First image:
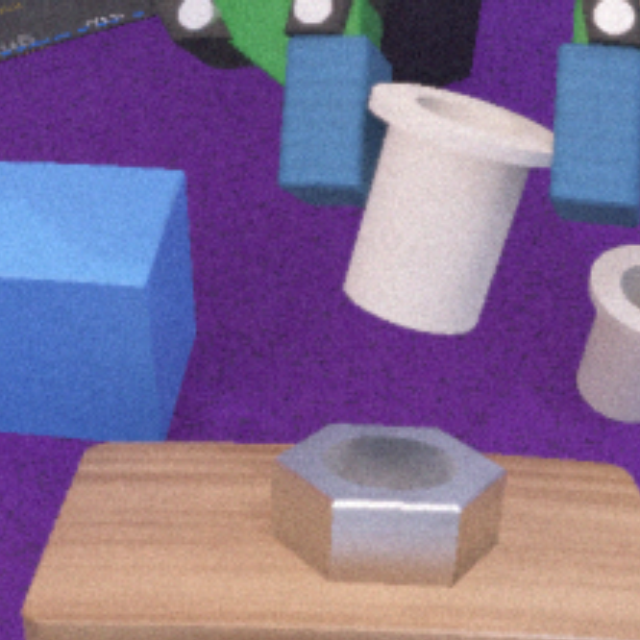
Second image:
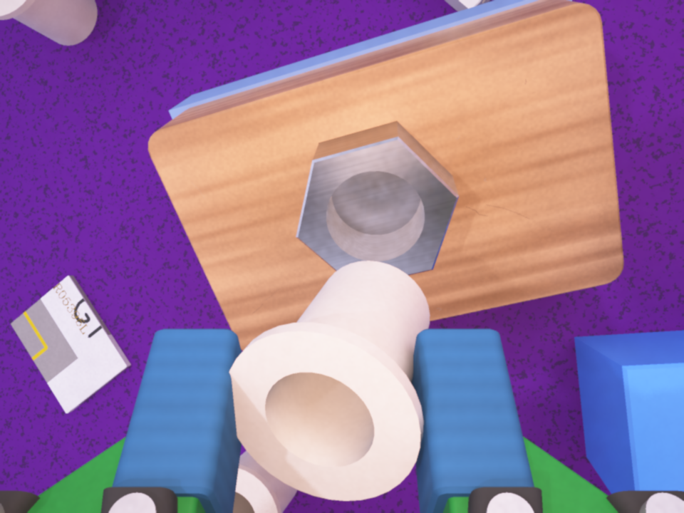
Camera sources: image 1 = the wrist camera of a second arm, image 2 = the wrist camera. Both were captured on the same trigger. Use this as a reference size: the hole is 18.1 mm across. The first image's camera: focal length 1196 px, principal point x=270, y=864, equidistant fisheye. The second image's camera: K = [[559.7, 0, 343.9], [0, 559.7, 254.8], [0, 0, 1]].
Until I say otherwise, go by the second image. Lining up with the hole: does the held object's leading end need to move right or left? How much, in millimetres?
left, 0.4 mm
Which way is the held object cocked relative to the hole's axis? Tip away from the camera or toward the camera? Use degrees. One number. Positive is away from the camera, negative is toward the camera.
3.6
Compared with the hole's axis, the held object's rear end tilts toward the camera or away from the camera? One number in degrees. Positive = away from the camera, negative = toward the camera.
-3.6
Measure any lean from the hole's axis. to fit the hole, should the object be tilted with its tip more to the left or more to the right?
left
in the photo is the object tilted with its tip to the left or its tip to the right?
right
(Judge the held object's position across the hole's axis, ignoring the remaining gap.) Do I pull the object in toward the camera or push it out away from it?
Pull it in toward the camera, 7.4 mm.
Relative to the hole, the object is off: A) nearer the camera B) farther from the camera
B
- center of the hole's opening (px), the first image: x=390, y=461
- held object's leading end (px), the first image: x=410, y=302
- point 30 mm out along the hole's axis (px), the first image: x=405, y=241
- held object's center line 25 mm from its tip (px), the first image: x=465, y=127
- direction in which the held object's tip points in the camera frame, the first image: [-0.21, 0.63, 0.75]
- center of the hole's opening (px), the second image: x=375, y=218
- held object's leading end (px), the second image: x=373, y=312
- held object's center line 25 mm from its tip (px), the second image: x=323, y=411
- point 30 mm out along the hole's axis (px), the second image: x=371, y=306
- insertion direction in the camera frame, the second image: [0.07, -0.46, 0.89]
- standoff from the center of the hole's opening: 20.2 mm
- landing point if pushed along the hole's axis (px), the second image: x=375, y=253
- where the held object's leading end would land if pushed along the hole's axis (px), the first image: x=400, y=442
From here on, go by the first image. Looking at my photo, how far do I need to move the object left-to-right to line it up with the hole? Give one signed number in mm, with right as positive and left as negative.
-1.2 mm
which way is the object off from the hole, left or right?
right
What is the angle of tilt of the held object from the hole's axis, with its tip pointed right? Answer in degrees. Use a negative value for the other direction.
-12.0
